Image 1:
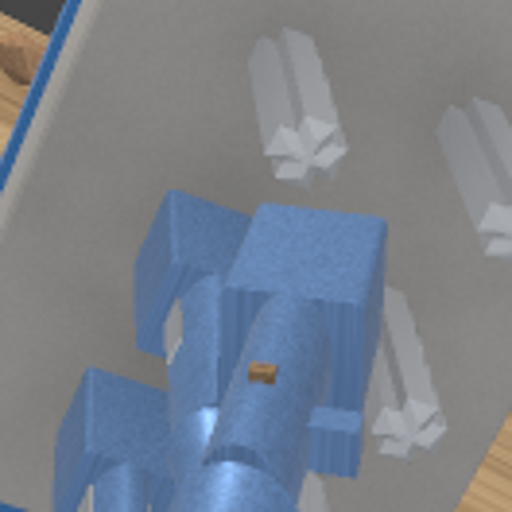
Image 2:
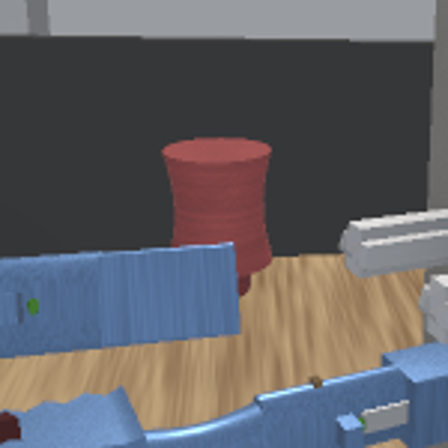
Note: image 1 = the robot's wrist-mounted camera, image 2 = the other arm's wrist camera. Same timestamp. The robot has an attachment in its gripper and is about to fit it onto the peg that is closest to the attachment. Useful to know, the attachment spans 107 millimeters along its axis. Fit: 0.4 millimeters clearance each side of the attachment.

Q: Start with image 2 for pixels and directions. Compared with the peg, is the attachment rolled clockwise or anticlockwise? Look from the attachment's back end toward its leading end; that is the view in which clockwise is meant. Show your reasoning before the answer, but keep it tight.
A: Across its leading end, its midline runs from [233, 244] to [240, 331]
Matched to the peg, that would run from [234, 246] to [239, 327]
So it's rolled about 22° anticlockwise
Final answer: Anticlockwise
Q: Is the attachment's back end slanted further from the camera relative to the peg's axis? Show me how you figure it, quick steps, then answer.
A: If it were straight, the attachment would be seen about 74° from end-on
It's seen about 89° from end-on
Its back end leans 89 - 74 = 15° further from the camera, so its leading end points nearer to the camera
Final answer: Yes
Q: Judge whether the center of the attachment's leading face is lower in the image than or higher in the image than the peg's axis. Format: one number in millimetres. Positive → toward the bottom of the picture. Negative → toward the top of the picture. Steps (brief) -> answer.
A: Leading end at [237, 287], peg at [345, 251]
Gap along the axis ≈ 22.0 mm
Pushed straight on, it lands at [346, 270]
Its miss has a component of 18.6 px toward the bottom of the picture
Scale that way ≈ 5.15 px/mm
Offset = 18.6 / 5.15 = 3.6 mm
Final answer: 3.6
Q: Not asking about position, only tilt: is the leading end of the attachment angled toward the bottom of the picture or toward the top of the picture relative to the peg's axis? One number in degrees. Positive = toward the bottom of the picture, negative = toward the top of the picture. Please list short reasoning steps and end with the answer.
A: Leading end at [237, 287]
30 mm back along its center line: [62, 303]
If it were straight, that would be at [61, 316]
The difference has a component of 12.3 px toward the top of the picture
At about 5.88 px/mm, that's 12.3 / 5.88 = 2.1 mm
Its back end leans asin(2.1 / 30) = 4° that way, so its leading end points toward the bottom of the picture
Final answer: 4
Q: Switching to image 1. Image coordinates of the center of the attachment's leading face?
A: [319, 268]
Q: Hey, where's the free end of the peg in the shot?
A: [307, 159]
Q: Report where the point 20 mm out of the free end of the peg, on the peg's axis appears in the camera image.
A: [325, 234]
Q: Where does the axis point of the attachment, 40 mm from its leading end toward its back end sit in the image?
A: [261, 446]
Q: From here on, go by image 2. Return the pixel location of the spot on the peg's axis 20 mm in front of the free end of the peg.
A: [246, 266]
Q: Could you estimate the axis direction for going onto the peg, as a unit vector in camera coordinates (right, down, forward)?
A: [0.87, -0.11, 0.47]
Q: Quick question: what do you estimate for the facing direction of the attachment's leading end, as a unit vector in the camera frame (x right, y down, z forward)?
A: [0.97, -0.07, 0.23]
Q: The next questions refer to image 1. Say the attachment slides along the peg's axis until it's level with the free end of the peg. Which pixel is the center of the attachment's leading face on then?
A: [301, 183]
